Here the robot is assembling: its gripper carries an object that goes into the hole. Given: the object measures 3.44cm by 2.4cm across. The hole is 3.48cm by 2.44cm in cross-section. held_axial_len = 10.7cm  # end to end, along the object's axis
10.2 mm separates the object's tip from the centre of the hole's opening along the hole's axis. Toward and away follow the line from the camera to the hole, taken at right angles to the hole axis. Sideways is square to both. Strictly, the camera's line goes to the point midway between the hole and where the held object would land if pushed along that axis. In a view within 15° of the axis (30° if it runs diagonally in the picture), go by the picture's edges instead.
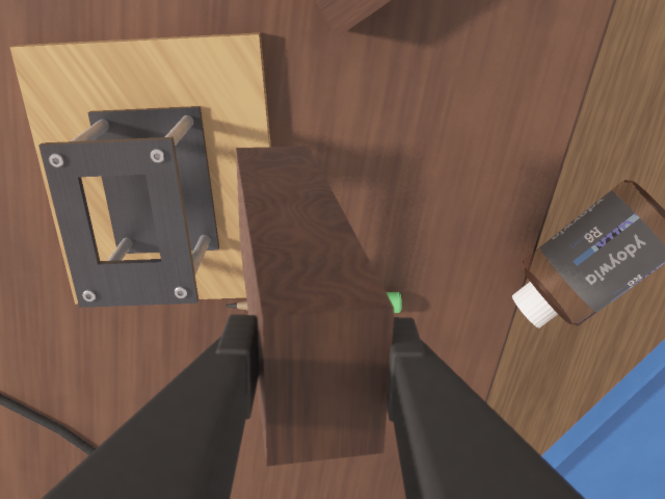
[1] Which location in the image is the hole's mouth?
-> (120, 220)

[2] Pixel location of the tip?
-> (273, 195)

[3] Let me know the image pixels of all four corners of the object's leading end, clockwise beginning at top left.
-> (235, 147), (308, 145), (307, 239), (239, 243)

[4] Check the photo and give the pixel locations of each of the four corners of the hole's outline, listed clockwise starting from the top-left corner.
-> (77, 177), (145, 174), (161, 262), (97, 264)

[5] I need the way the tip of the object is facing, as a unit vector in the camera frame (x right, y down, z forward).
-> [-0.17, -0.42, 0.89]

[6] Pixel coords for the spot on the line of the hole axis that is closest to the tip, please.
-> (111, 232)

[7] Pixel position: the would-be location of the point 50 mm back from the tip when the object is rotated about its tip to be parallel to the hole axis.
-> (256, 261)

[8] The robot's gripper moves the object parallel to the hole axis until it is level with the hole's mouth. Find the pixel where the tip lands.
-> (276, 185)

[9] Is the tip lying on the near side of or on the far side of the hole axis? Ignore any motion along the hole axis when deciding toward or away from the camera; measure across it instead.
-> near side

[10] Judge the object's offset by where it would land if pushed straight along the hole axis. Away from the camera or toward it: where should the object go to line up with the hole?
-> Away from it

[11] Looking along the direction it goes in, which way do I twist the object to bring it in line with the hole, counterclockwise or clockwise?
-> Twist it 4° counterclockwise.

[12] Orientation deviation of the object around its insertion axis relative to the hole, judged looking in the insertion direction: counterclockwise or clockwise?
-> clockwise

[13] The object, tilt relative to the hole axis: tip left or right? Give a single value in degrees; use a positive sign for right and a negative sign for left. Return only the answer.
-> -9

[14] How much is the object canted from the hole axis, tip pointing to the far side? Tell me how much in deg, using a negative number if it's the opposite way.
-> 6

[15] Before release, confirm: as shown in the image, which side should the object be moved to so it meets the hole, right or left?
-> Left

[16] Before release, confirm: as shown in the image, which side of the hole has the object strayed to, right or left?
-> Right
